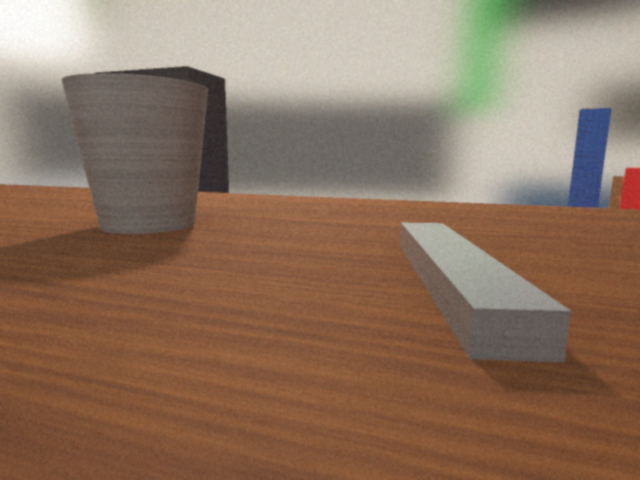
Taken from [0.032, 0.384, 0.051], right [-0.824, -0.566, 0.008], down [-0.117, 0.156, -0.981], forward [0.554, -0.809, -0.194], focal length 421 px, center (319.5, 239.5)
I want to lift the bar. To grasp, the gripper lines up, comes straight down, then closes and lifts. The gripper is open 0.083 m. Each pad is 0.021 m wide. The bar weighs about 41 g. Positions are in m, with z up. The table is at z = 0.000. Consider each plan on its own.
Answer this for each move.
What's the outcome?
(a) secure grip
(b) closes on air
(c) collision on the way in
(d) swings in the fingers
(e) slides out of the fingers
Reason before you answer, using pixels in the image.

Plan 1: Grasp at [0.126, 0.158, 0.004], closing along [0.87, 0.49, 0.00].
Open fingertips: [334, 237] and [479, 240]
Their height above the table: 0.004 m
Way in: clear.
The fingers overlap it by 0.010 m from their tips.
Width at the pads: 0.023 m
Once gripped, the pads press on it head-on.
Weight: about 41 g
Center of mass: [451, 265], 0.066 m horizontally from the middle of where it's gripped
The pads can hold that.
Answer: a

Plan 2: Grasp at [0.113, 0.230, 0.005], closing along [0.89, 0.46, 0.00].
Open fingertips: [272, 263] and [468, 271]
Their height above the table: 0.005 m
Way in: a finger hits the bar at [465, 245].
Answer: c

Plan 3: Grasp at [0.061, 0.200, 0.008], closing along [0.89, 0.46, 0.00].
Open fingertips: [413, 260] and [625, 269]
Their height above the table: 0.008 m
Way in: clear.
The fingers overlap it by 0.006 m from their tips.
Width at the pads: 0.023 m
Once gripped, the pads press on it head-on.
Weight: about 41 g
Center of mass: [451, 265], 0.002 m horizontally from the middle of where it's gripped
The pads can hold that.
Answer: a

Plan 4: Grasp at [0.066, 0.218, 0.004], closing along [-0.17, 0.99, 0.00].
Open fingertips: [480, 318] and [494, 259]
Their height above the table: 0.004 m
Way in: a finger hits the bar at [520, 300].
Answer: c

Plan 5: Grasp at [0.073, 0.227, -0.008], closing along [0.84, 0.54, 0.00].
Open fingertips: [354, 312] and [573, 316]
Their height above the table: -0.008 m
Way in: a finger hits the table at [592, 306].
Answer: c
